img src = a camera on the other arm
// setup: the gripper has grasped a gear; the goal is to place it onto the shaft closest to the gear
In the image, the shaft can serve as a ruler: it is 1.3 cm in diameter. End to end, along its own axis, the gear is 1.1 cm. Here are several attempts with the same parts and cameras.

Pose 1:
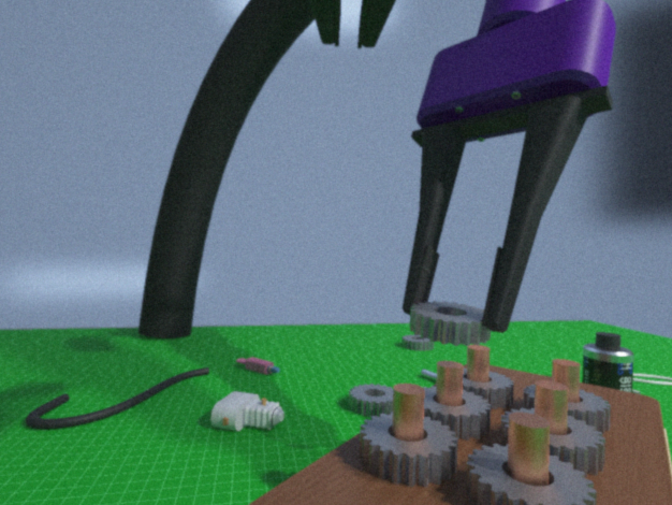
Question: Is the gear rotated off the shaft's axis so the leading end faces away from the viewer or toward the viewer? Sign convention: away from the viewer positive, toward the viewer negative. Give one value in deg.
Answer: 6
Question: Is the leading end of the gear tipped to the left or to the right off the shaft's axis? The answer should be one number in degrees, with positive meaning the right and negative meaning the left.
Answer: -3
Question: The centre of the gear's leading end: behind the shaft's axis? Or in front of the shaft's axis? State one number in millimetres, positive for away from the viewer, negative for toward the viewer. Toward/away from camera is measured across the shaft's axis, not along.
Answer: 1.6
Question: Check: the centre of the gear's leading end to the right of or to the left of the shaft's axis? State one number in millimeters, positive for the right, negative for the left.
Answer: -1.0
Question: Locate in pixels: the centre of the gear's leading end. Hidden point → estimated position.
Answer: x=448, y=331

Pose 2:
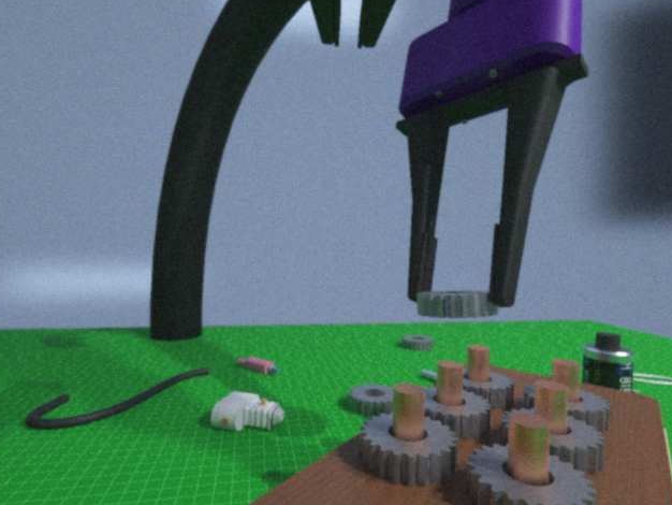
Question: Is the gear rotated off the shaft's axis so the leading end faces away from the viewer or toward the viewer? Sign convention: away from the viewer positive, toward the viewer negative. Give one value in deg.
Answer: -2
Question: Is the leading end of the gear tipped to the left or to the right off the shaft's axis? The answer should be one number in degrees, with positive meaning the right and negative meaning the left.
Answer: 4
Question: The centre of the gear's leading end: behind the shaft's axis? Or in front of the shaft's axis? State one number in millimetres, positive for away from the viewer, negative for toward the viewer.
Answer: 4.4
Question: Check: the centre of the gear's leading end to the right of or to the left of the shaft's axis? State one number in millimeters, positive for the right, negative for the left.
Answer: 2.8
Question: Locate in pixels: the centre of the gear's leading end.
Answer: x=456, y=313

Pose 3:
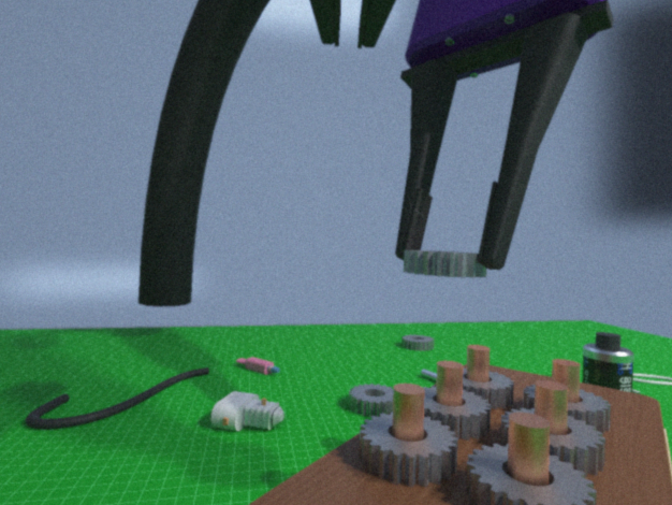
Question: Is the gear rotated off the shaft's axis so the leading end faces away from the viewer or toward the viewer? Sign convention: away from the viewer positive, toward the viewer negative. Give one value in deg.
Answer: 1
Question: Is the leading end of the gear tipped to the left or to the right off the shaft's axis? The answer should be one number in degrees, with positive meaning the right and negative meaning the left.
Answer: -1
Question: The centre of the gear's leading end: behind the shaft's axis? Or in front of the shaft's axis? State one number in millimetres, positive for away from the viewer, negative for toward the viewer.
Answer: -5.8
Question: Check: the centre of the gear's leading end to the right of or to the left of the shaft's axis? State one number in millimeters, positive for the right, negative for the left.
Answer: -4.1
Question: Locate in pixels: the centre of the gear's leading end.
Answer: x=443, y=273

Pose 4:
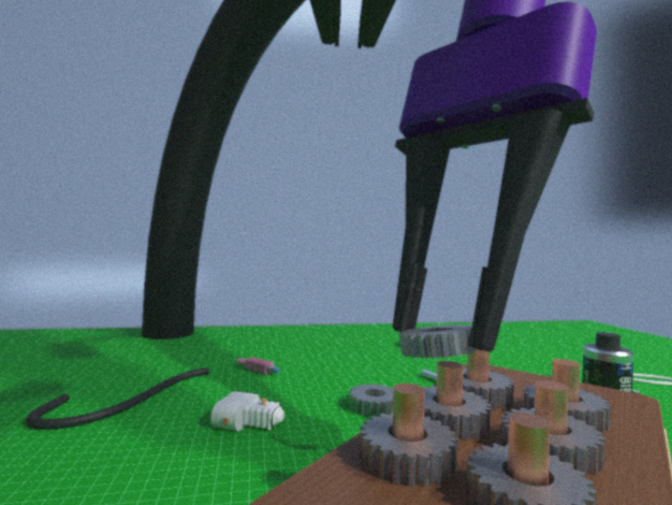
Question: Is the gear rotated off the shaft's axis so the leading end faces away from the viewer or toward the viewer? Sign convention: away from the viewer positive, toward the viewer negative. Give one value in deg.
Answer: -4
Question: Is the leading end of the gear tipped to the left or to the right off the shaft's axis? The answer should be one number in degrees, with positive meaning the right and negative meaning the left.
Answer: 9
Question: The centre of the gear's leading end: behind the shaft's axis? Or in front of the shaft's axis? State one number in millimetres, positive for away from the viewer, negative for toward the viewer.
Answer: 3.0
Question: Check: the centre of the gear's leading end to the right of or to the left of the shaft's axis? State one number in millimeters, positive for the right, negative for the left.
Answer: -5.1
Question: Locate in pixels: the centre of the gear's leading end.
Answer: x=440, y=350

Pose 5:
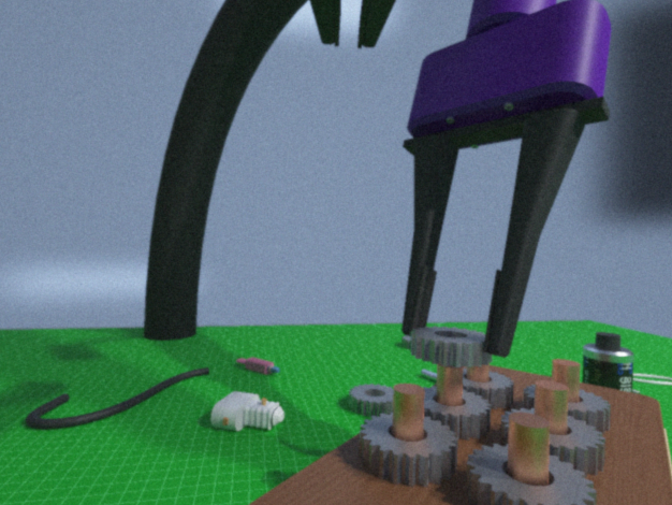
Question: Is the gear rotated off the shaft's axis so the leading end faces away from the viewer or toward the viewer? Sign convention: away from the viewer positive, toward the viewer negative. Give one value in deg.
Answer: 0
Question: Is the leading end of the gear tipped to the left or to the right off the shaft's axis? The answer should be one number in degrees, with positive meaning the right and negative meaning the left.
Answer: 0
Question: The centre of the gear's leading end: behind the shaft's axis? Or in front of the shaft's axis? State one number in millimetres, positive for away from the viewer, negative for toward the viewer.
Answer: 0.0
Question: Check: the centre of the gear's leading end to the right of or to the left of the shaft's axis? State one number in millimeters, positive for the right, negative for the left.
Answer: 0.0
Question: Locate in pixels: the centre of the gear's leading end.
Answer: x=450, y=355

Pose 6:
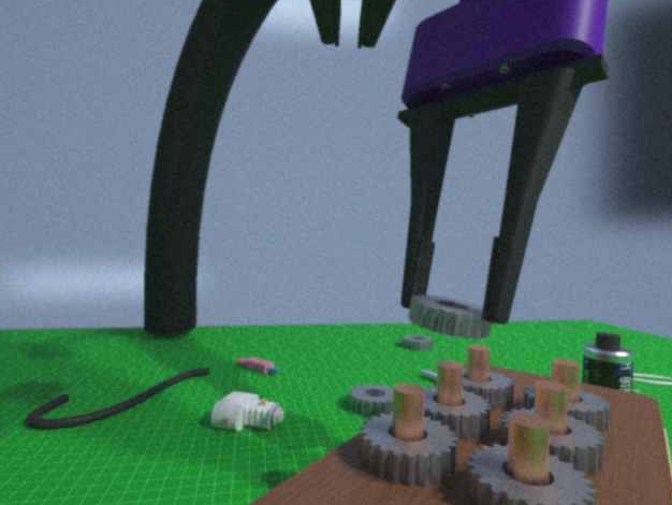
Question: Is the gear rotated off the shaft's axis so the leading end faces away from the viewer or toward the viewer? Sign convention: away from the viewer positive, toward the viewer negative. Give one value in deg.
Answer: 3
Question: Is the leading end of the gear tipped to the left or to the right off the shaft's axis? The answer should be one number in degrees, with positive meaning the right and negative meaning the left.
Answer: -8
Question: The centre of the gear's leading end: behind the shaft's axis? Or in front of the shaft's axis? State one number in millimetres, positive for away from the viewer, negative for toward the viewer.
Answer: -3.0
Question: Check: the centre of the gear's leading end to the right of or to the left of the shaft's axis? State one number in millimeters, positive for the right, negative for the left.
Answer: -1.5
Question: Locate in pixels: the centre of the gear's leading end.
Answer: x=447, y=325

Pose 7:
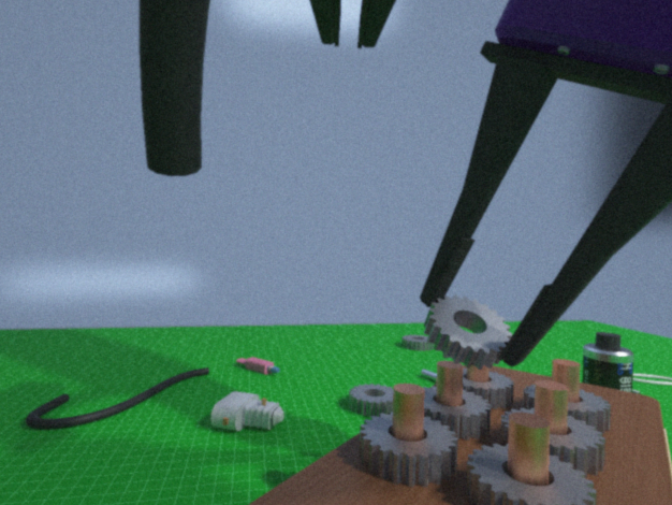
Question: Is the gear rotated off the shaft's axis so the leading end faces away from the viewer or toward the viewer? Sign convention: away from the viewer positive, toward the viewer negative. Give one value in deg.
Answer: 29
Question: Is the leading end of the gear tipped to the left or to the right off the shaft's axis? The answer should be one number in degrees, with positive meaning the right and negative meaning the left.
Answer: -16
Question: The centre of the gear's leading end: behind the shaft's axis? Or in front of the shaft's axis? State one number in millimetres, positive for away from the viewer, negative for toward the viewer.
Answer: -1.8
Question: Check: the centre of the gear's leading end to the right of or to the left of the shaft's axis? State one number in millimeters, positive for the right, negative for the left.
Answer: 6.0
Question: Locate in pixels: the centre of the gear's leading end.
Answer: x=462, y=337

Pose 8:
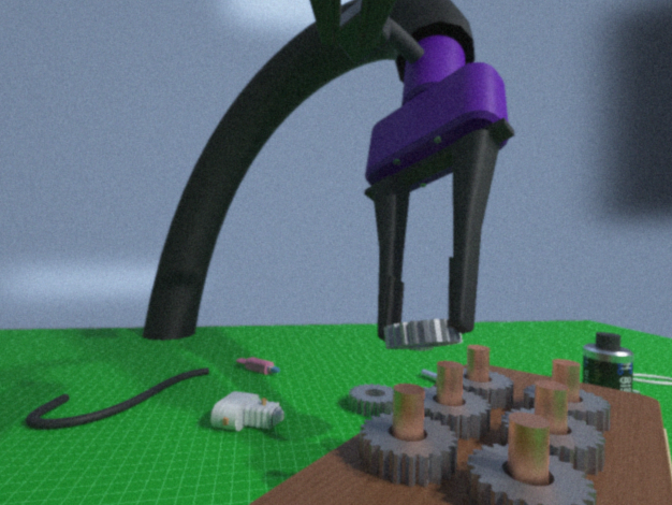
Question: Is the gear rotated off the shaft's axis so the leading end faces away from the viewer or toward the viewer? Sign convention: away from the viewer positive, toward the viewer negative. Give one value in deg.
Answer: -17
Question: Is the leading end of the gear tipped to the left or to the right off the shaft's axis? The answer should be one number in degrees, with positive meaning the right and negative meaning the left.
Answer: 10
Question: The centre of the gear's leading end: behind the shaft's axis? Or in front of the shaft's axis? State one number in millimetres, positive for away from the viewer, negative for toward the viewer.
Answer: 6.1
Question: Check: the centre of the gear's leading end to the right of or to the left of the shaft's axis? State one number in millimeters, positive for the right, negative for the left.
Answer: -13.8
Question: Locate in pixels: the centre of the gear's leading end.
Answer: x=423, y=345
